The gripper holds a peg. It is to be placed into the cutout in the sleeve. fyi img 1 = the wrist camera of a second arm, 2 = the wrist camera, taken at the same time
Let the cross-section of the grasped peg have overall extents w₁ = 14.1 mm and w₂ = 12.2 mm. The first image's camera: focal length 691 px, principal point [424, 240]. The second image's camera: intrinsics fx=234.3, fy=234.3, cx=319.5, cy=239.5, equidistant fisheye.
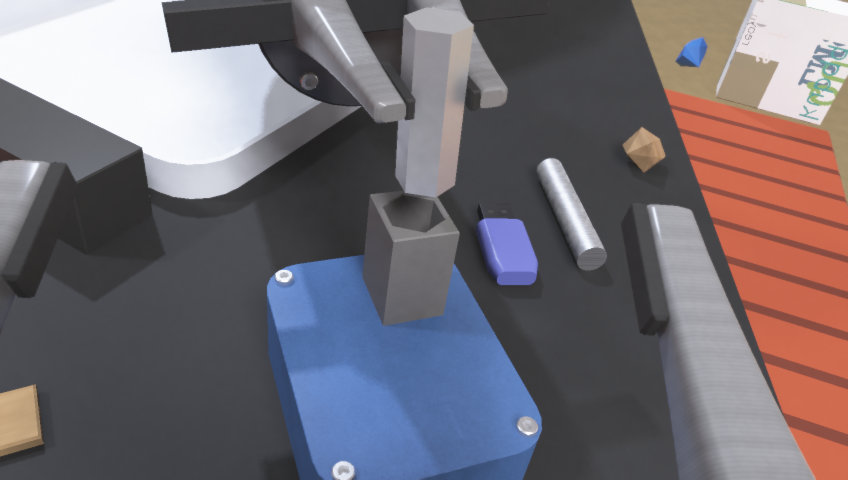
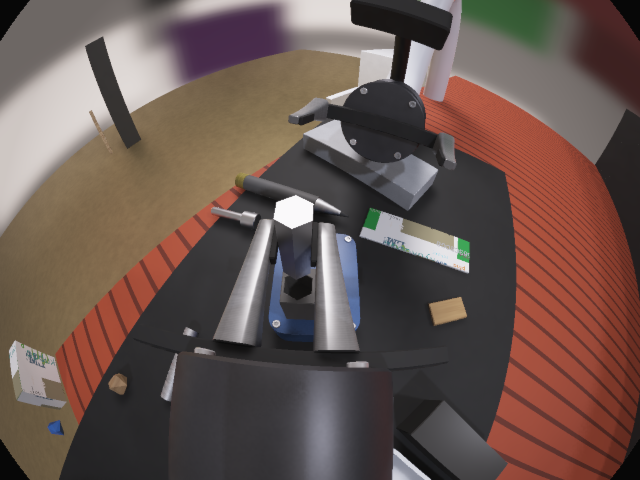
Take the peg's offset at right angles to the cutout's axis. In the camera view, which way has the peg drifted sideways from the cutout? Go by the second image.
To the right

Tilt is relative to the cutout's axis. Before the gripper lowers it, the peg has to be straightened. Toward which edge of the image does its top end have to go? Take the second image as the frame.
Left

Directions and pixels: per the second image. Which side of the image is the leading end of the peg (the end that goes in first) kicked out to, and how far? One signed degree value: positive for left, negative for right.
2°

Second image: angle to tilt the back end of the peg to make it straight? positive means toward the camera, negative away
-2°

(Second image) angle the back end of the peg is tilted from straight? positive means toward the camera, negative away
+2°

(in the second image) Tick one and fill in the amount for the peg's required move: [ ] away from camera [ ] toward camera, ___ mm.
Toward camera, 4 mm
